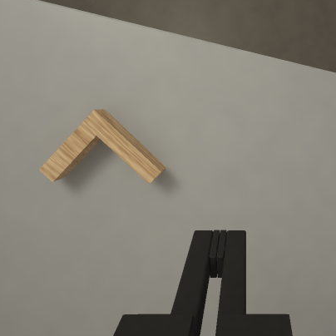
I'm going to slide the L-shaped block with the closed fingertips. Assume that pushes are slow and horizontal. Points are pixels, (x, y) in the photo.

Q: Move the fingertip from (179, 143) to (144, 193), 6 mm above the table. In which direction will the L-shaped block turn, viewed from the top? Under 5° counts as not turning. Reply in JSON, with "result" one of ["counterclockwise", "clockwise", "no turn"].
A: {"result": "clockwise"}
